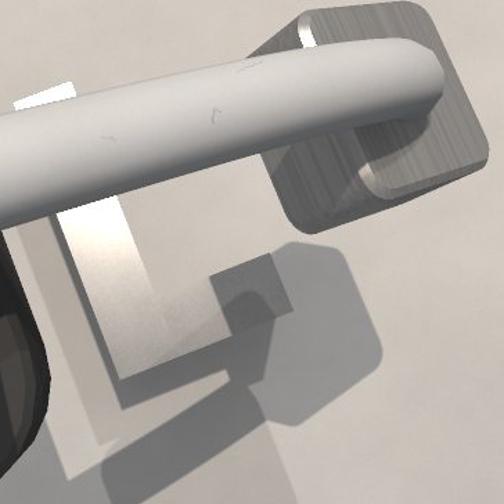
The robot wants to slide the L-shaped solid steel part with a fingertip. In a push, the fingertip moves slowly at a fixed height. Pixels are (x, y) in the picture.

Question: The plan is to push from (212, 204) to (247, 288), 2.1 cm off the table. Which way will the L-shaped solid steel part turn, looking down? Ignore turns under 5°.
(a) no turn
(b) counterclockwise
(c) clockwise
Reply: c

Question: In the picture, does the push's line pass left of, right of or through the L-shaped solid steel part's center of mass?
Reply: Right of it

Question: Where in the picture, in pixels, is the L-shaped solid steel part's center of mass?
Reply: (131, 254)

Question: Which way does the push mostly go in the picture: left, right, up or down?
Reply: down
